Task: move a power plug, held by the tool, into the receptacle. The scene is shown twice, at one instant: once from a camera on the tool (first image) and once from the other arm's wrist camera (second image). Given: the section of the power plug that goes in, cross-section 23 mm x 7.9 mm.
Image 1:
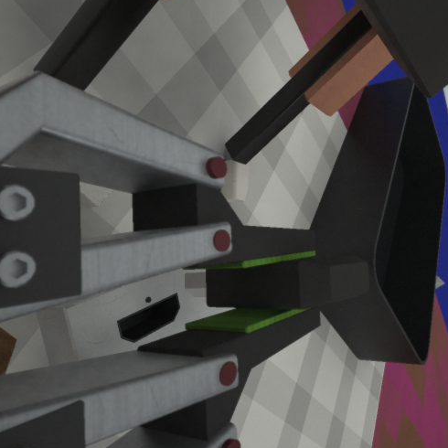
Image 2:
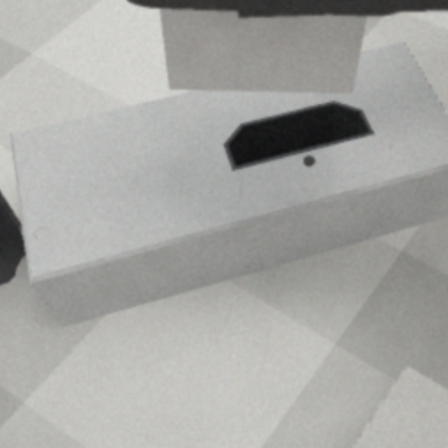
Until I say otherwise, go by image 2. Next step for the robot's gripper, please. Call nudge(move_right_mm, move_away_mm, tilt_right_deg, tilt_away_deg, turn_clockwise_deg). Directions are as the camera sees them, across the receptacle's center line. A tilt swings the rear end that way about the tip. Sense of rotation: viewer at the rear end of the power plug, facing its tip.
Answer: nudge(4.4, 11.8, -6, 1, -15)

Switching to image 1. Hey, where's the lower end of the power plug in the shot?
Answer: (213, 282)

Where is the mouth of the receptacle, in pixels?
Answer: (152, 318)

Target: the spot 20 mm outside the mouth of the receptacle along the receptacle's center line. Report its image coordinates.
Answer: (194, 320)

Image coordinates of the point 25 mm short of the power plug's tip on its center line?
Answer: (269, 281)

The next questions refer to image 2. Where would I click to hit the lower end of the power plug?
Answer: (261, 71)

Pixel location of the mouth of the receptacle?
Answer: (296, 131)

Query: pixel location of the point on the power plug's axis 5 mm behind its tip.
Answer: (262, 40)

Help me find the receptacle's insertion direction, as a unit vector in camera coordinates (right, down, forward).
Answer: [-0.01, 0.53, 0.85]

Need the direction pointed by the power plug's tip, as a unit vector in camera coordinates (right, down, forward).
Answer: [-0.11, 0.52, 0.85]

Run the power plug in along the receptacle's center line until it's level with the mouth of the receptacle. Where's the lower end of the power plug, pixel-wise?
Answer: (273, 188)

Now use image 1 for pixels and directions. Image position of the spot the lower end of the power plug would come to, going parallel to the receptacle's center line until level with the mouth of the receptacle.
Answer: (162, 283)

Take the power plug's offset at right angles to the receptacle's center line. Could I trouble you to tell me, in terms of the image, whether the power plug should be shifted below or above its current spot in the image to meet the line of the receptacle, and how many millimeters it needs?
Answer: Below, 12.3 mm

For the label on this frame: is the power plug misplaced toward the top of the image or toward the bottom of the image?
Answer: Top
